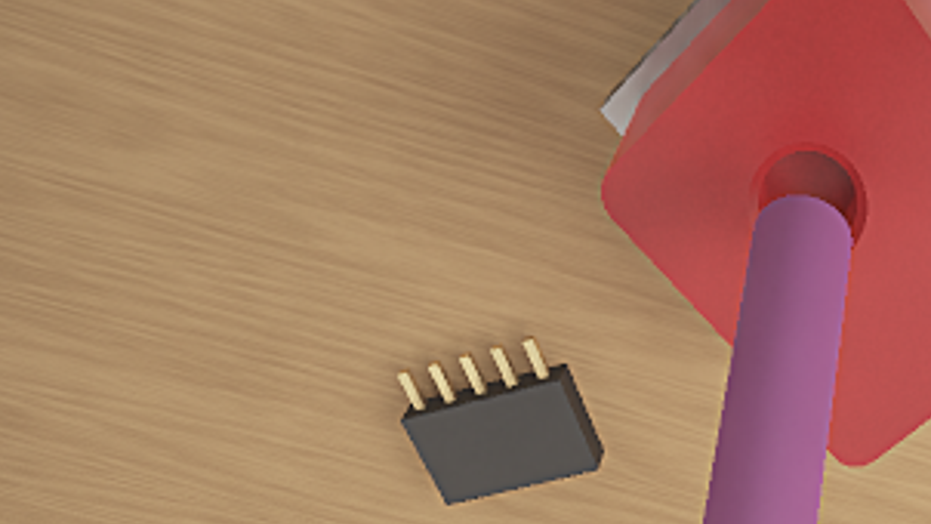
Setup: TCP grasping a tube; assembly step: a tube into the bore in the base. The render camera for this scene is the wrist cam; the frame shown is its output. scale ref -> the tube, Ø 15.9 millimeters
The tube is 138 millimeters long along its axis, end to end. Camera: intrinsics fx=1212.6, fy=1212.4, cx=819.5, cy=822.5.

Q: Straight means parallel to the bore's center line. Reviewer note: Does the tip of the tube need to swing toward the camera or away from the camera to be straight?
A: The tip needs to swing 20° away from the camera.
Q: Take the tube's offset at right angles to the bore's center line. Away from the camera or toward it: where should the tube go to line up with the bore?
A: Away from it
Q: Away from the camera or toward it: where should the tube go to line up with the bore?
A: Away from it
